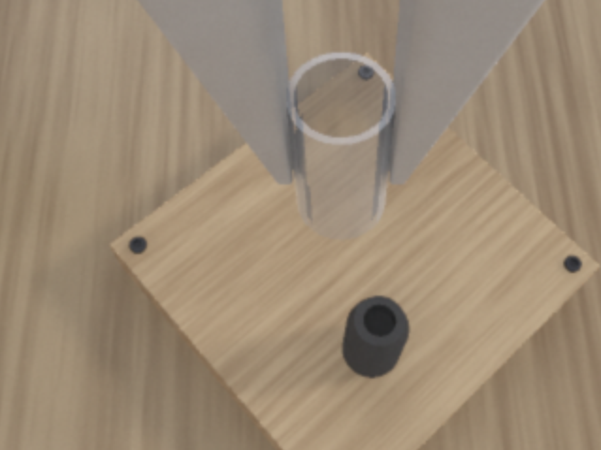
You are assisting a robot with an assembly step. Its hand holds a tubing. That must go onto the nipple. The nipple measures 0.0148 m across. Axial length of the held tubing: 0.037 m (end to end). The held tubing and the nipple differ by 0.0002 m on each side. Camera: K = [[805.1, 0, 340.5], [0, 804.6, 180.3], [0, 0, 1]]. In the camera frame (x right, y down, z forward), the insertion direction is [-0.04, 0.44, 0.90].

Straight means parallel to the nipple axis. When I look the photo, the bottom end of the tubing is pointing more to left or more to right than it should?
right

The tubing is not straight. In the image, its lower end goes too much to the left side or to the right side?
right

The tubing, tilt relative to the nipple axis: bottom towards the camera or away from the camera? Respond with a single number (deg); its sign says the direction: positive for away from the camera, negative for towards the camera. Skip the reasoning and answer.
-1

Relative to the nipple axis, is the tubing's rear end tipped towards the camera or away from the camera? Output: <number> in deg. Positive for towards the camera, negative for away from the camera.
-1

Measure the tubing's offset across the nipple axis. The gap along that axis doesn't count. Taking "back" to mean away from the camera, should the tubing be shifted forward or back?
forward

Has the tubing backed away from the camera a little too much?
Yes

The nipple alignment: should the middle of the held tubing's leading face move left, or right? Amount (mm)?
12.8 mm right

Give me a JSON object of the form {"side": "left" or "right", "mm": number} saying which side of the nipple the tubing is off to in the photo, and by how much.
{"side": "left", "mm": 12.8}

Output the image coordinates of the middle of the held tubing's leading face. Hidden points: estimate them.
(340, 199)

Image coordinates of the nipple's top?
(379, 320)

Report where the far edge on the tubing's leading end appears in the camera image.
(349, 162)

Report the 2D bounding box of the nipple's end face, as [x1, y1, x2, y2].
[354, 295, 405, 345]

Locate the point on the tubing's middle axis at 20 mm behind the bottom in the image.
(340, 149)

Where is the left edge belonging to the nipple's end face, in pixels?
(354, 315)

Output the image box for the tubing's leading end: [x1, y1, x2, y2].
[297, 161, 384, 240]

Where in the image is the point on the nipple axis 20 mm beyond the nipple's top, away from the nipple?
(388, 291)

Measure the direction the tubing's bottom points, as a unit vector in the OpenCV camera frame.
[0.00, 0.47, 0.88]

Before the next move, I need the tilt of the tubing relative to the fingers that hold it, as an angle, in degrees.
0

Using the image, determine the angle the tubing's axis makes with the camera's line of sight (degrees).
27

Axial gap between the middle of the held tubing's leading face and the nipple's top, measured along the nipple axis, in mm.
27.9 mm

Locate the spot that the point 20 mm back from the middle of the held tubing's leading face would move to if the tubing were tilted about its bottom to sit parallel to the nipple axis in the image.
(345, 152)

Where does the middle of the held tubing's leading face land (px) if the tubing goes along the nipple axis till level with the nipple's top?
(335, 250)

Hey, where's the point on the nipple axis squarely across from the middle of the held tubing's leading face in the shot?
(392, 278)

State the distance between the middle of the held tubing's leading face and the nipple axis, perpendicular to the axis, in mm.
19.2
